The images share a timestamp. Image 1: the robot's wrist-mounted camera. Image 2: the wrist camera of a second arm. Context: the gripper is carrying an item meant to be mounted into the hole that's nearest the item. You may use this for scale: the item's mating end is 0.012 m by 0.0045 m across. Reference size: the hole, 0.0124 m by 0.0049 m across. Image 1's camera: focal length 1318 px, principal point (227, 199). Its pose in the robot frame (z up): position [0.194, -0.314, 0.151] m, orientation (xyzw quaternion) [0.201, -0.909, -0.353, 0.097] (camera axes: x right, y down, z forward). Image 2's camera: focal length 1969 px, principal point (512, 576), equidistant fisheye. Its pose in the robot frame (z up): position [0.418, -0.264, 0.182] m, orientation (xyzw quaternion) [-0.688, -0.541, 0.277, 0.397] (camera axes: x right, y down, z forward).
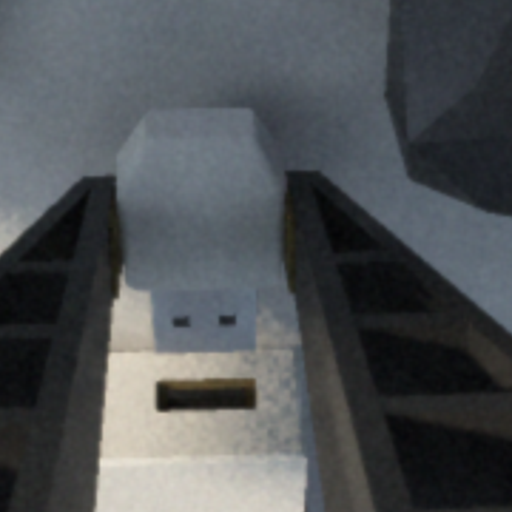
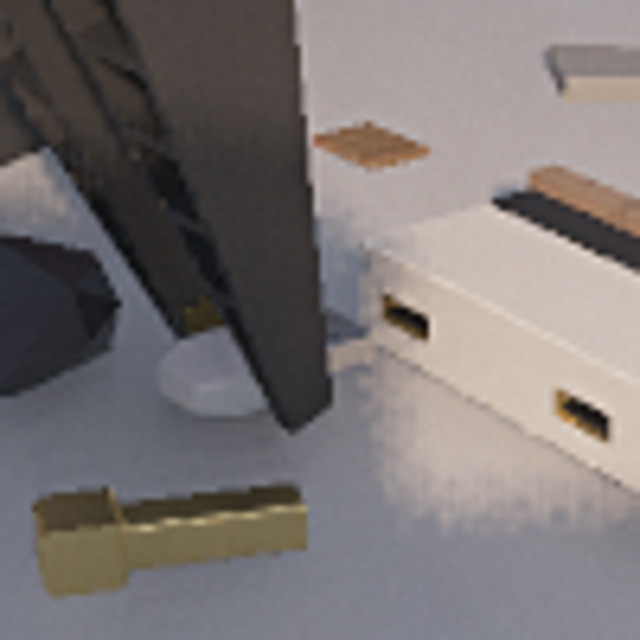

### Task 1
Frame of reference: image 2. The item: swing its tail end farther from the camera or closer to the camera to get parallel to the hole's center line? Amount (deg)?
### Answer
0.1 degrees farther

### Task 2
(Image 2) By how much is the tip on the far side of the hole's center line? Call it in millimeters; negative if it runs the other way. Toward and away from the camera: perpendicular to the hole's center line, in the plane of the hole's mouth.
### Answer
0

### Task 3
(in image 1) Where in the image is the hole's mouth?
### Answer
(206, 394)

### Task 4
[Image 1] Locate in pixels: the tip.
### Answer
(205, 339)

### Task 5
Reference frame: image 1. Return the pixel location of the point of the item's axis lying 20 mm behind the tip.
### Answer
(201, 215)

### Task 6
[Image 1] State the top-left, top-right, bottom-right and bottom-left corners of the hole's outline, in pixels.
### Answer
(155, 380), (256, 377), (258, 409), (155, 412)

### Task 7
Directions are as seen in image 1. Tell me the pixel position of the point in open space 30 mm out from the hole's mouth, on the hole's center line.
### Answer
(201, 216)

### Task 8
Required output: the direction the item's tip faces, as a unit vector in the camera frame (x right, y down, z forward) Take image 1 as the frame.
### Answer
[0.01, 0.73, 0.68]

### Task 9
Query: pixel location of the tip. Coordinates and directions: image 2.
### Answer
(351, 332)

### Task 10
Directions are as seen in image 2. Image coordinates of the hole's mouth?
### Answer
(403, 317)

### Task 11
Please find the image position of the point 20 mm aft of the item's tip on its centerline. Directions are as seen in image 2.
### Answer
(246, 366)

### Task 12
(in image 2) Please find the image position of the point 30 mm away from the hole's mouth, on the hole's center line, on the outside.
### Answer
(248, 366)

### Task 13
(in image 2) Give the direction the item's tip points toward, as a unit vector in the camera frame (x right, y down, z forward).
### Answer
[0.75, -0.32, 0.58]

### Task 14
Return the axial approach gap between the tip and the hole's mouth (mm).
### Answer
10

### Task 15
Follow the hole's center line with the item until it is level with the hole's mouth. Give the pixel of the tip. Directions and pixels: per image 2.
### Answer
(403, 316)

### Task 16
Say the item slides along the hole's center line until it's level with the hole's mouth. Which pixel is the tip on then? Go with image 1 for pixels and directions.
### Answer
(206, 395)

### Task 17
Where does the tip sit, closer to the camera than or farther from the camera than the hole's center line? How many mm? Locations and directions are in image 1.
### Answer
0 mm
